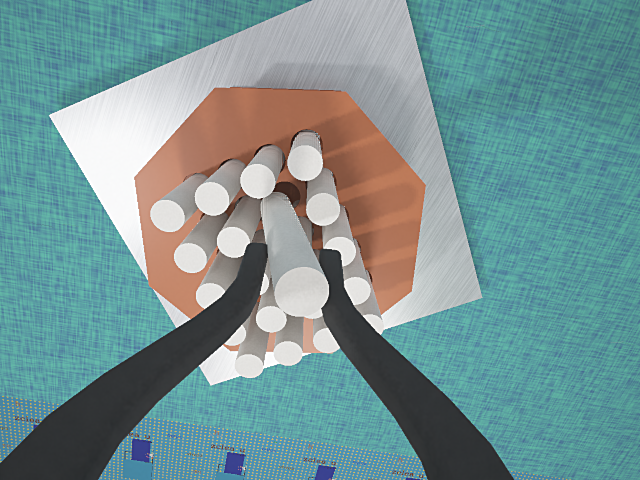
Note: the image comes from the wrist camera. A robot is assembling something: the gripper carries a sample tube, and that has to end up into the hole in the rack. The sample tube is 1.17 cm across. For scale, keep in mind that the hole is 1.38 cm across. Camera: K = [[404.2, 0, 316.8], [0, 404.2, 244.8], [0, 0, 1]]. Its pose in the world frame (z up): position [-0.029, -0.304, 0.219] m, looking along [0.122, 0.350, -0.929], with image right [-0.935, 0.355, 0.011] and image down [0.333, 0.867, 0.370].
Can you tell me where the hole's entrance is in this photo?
(284, 196)
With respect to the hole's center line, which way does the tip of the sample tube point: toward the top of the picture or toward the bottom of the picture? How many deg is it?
2° down
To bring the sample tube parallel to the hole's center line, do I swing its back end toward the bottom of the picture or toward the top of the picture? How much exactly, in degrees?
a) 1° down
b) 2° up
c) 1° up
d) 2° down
d
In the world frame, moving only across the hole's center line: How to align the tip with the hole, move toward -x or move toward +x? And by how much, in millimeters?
0.4 mm -x
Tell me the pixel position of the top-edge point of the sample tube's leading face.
(275, 192)
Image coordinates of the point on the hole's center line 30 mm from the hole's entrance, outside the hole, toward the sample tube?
(279, 217)
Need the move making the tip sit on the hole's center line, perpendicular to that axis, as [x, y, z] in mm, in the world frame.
[-0.4, 3.6, 0.0]
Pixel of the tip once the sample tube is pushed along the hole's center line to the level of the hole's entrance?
(280, 189)
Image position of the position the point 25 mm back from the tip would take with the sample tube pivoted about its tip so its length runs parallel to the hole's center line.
(269, 228)
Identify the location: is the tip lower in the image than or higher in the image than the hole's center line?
Higher
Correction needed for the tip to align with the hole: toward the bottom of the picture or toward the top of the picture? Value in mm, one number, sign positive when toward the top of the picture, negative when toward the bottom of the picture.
-3.2
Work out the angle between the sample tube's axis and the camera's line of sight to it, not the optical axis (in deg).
15
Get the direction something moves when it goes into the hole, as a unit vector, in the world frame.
[0.00, 0.00, -1.00]
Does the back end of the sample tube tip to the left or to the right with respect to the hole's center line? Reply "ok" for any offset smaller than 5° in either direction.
Right
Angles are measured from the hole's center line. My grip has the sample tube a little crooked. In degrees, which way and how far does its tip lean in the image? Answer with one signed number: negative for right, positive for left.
9°
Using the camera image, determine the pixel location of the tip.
(275, 206)
